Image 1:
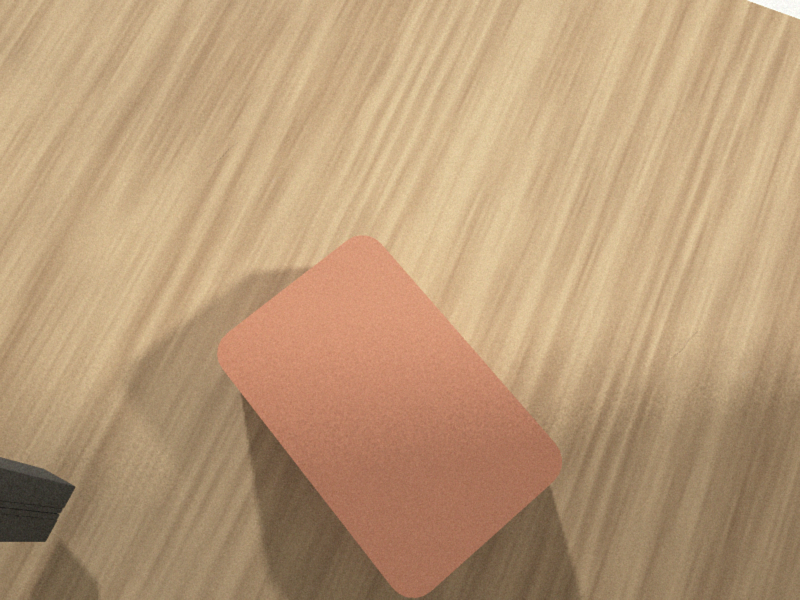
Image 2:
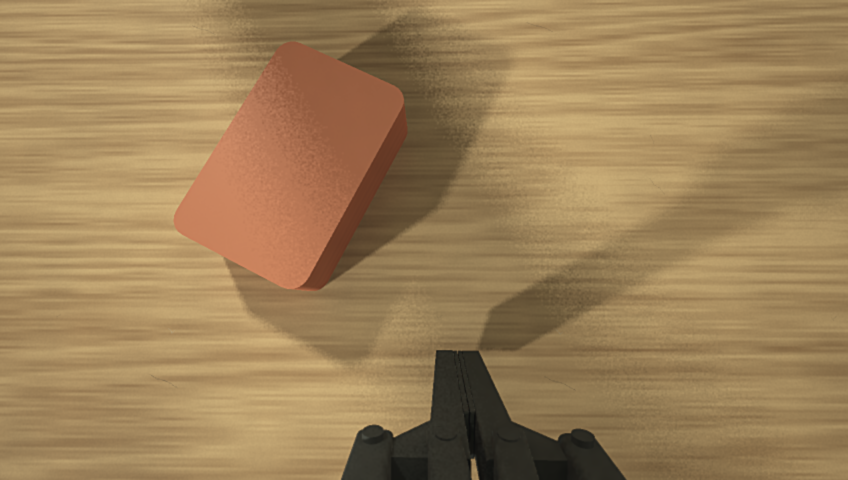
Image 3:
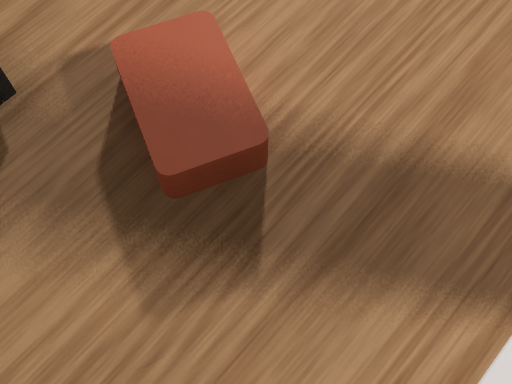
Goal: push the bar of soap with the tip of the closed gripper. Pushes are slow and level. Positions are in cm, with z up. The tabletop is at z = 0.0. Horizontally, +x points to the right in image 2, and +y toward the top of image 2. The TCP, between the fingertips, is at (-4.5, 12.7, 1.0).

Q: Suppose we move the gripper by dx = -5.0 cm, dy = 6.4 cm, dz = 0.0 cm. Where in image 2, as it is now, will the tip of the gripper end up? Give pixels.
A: (327, 194)

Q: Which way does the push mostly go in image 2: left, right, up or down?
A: up

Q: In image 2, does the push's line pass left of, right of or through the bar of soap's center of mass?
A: Through it

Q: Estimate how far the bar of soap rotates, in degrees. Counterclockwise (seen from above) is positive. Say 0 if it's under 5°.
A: 0
